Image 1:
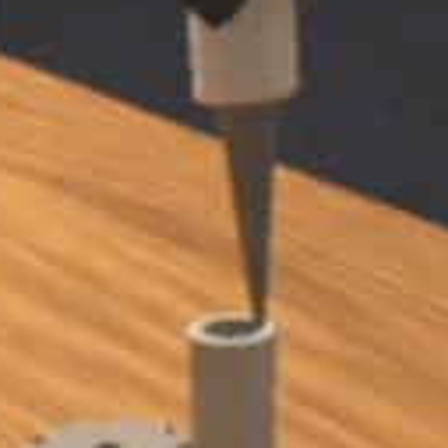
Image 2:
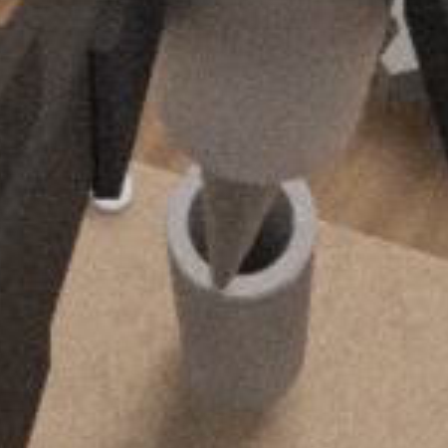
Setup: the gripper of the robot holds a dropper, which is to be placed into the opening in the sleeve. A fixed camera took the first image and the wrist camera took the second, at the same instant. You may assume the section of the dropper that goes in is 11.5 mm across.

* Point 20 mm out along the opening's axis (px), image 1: [231, 228]
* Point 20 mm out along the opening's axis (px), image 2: [238, 159]
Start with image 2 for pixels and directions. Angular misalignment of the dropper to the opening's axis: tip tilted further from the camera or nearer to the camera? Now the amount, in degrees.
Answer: Nearer, 6°
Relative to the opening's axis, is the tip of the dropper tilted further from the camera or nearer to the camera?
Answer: Nearer
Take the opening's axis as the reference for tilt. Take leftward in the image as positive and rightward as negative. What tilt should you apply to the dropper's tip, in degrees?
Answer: -6°
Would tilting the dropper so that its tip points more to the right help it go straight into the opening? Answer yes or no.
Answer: yes
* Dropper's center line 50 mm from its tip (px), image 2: [264, 51]
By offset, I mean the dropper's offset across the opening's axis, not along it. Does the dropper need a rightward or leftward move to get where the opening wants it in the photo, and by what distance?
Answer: Rightward, 2 mm
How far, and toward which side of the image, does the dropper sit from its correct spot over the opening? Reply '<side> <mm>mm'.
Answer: left 2mm
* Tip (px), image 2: [221, 278]
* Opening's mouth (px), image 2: [240, 221]
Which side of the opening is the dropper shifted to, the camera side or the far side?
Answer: The camera side, 7 mm.
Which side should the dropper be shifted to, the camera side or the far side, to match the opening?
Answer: The far side, 7 mm.
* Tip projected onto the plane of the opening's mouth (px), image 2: [221, 283]
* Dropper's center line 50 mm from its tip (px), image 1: [244, 59]
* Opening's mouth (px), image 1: [231, 328]
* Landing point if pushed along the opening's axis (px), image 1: [259, 336]
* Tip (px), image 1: [259, 326]
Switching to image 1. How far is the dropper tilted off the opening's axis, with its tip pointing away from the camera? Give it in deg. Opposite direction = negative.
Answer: -7
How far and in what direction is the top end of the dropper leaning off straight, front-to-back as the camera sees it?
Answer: 7° away from the camera
